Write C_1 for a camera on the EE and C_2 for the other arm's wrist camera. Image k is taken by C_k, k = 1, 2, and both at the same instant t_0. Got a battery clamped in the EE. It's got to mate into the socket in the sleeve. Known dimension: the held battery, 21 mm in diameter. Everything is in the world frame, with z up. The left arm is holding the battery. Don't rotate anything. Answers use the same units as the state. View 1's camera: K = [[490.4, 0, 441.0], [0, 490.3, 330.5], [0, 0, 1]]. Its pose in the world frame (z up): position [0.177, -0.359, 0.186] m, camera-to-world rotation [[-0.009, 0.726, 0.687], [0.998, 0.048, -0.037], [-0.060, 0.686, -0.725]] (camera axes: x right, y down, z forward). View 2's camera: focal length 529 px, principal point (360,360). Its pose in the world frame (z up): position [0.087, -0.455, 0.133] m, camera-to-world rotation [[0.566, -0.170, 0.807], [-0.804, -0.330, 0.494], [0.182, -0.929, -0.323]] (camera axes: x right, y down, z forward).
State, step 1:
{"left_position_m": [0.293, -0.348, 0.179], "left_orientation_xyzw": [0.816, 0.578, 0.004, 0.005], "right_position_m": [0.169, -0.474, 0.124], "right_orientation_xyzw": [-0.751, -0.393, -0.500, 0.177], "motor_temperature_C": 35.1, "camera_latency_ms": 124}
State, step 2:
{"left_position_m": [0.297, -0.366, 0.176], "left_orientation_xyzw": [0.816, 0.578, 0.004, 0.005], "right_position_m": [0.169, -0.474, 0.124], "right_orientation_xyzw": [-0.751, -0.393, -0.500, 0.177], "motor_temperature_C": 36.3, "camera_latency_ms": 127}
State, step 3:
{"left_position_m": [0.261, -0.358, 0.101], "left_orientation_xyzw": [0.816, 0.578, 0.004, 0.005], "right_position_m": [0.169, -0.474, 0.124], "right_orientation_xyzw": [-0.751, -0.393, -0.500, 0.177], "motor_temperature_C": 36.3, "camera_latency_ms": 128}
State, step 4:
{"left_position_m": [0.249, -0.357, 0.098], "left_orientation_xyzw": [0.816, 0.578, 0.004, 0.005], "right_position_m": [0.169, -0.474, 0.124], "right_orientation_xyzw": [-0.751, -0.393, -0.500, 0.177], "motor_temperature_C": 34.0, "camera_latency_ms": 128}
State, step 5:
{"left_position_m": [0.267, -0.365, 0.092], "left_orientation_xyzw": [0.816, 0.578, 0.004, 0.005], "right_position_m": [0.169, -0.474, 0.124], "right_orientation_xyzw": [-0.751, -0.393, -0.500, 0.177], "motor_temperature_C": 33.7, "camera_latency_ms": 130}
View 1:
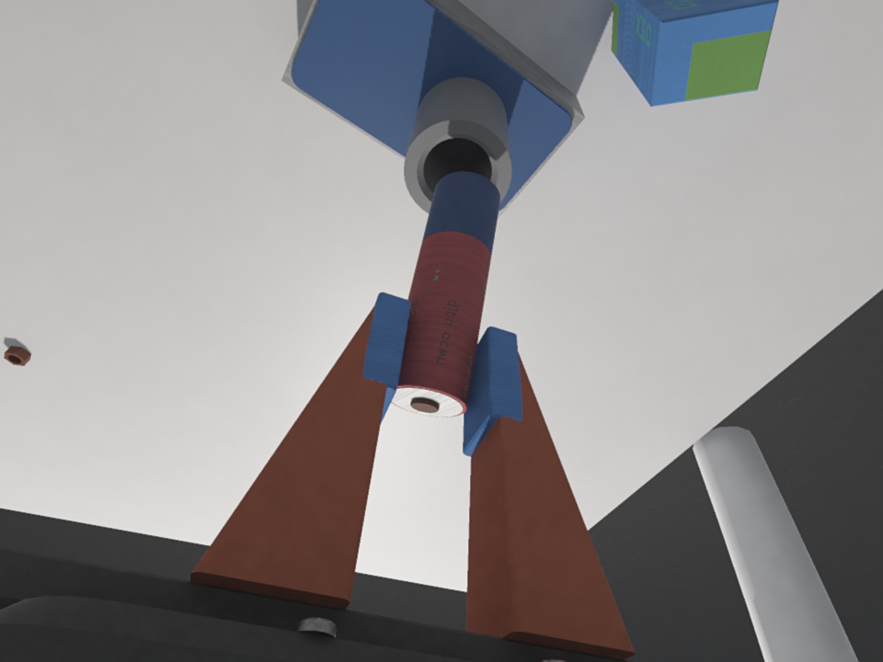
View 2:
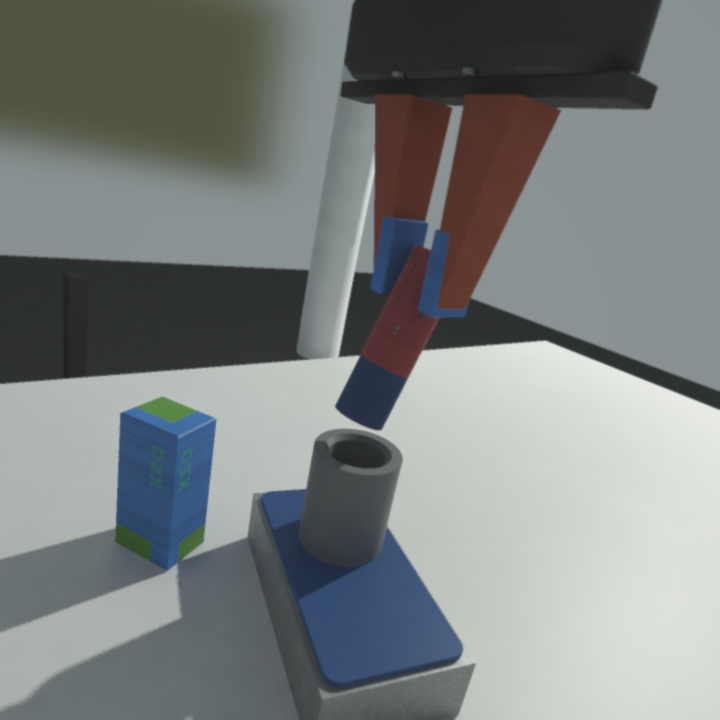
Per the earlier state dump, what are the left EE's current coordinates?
[0.267, -0.365, 0.092]

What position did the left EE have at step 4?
[0.249, -0.357, 0.098]

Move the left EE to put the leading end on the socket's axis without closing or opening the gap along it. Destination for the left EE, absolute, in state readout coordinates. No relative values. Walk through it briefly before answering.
Now at [0.267, -0.365, 0.092]
Move by [-0.001, -0.004, 0.000]
x: 0.267 - 0.001 = 0.266
y: -0.365 - 0.004 = -0.369
z: 0.092 + 0.000 = 0.092
Final answer: [0.266, -0.369, 0.092]

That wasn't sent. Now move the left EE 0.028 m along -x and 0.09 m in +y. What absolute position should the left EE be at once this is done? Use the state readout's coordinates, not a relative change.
[0.239, -0.275, 0.092]
